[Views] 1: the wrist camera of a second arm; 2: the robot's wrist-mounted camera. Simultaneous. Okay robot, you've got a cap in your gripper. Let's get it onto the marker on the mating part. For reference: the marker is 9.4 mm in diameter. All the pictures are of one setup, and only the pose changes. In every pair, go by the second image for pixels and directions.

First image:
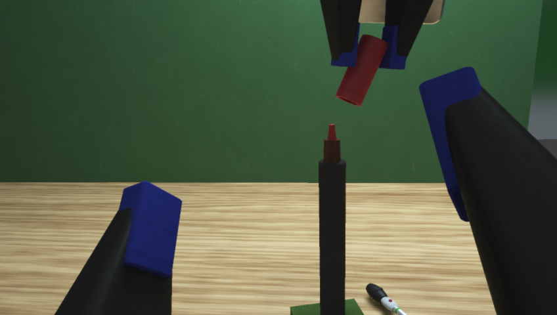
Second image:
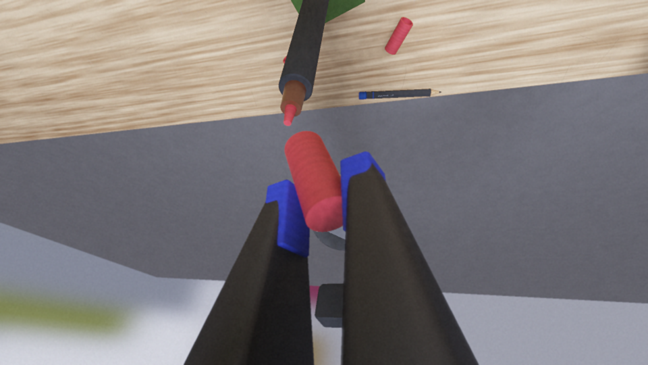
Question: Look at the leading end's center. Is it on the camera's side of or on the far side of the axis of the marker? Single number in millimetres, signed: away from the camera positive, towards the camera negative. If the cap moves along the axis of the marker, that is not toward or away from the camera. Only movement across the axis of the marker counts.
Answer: -2

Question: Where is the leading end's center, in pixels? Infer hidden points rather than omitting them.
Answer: (303, 147)

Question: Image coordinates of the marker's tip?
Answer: (287, 123)

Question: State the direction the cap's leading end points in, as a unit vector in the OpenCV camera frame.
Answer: [-0.28, -0.65, 0.70]

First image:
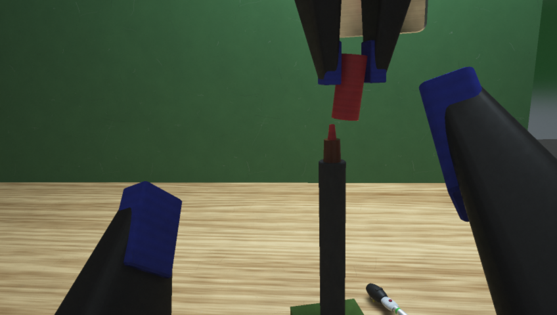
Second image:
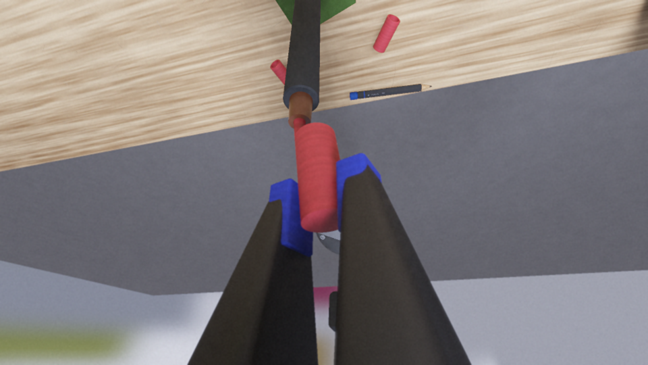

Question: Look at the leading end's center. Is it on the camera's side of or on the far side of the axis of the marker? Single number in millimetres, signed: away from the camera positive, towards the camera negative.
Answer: -4

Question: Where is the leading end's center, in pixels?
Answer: (315, 137)

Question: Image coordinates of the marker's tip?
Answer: (298, 138)

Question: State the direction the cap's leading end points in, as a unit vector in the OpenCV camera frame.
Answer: [-0.12, -0.81, 0.57]

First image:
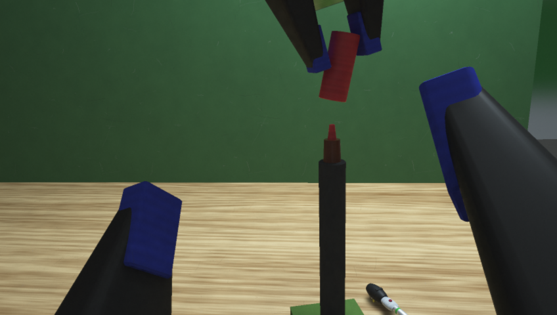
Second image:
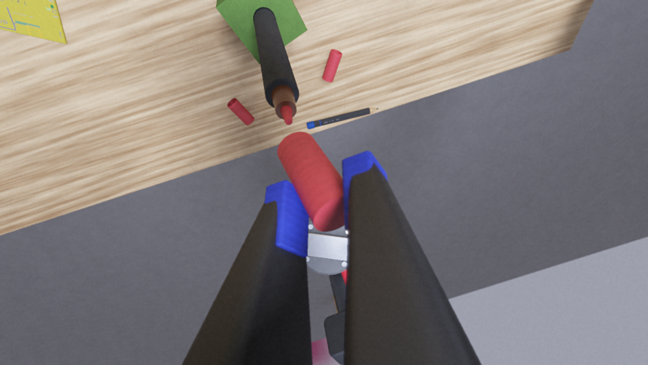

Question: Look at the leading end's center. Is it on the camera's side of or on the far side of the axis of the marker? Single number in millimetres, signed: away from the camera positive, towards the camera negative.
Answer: 2

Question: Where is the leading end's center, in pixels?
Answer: (296, 148)

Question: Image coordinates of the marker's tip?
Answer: (288, 121)

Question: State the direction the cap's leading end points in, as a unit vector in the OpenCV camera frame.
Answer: [-0.41, -0.64, 0.65]

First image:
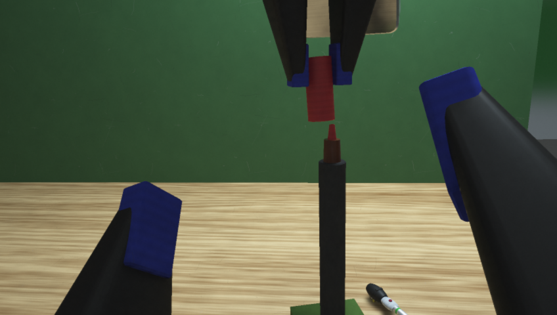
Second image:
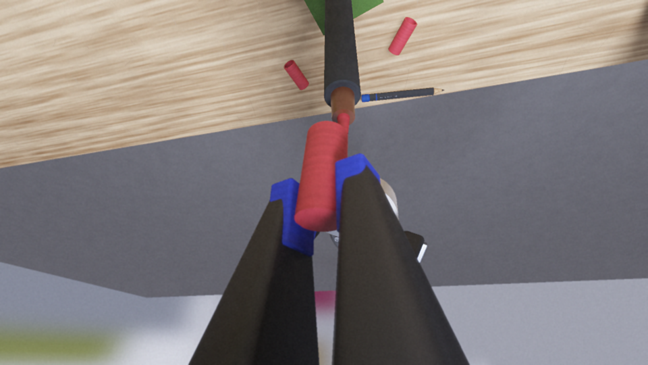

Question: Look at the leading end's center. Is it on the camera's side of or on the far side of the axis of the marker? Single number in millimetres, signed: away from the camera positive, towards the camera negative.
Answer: -1

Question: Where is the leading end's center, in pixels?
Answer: (327, 136)

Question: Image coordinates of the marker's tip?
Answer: (344, 133)

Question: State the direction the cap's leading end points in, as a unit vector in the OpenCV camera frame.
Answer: [0.07, -0.82, 0.57]

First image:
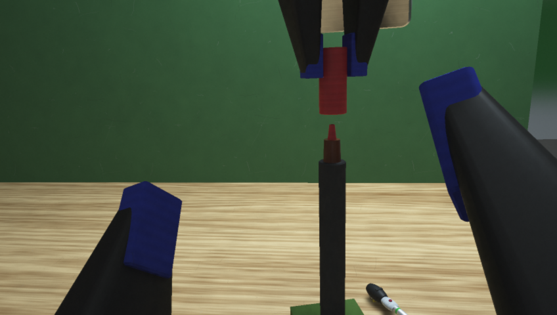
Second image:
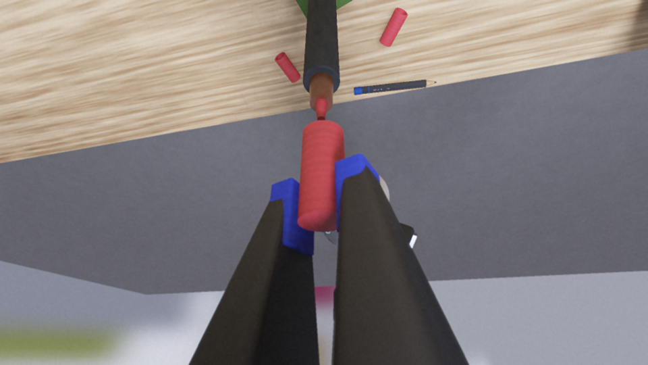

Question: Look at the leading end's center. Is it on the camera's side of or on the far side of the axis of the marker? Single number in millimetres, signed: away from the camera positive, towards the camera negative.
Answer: 1

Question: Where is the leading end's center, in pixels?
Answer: (323, 134)

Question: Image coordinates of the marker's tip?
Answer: (321, 119)

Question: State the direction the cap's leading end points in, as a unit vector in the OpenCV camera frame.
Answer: [0.00, -0.84, 0.54]

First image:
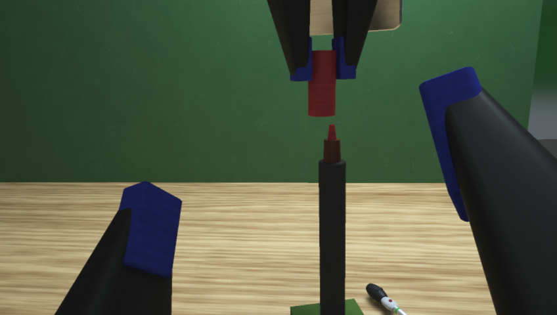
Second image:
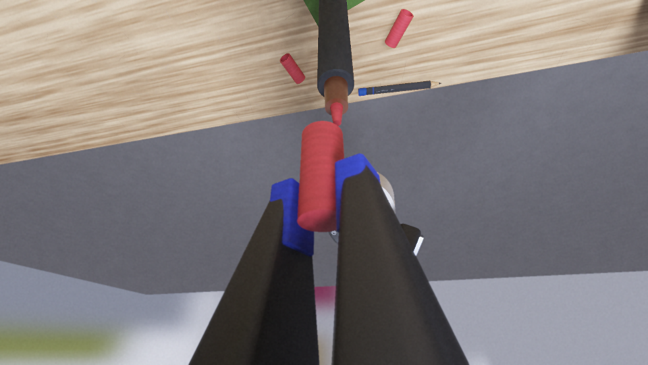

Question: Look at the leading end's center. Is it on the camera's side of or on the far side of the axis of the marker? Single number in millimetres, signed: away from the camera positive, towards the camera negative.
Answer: 1

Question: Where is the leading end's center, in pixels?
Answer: (322, 135)

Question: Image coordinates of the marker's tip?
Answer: (337, 123)

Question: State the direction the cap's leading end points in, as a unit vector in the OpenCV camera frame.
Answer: [-0.01, -0.83, 0.56]
